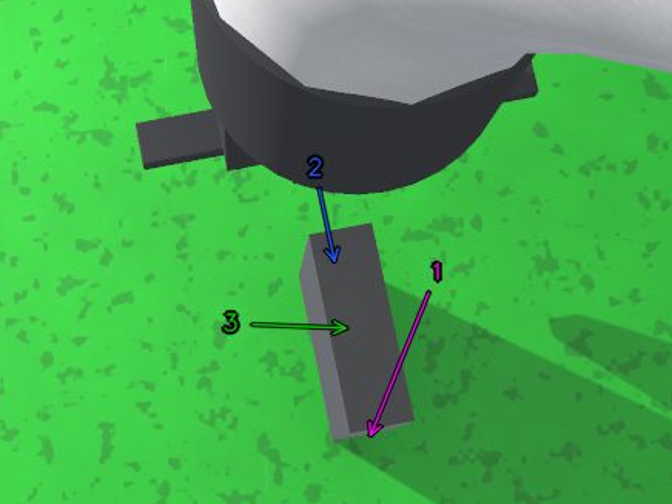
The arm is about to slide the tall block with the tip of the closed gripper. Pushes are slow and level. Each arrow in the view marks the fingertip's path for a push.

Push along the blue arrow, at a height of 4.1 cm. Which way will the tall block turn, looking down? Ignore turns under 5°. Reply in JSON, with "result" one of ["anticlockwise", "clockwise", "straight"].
{"result": "straight"}
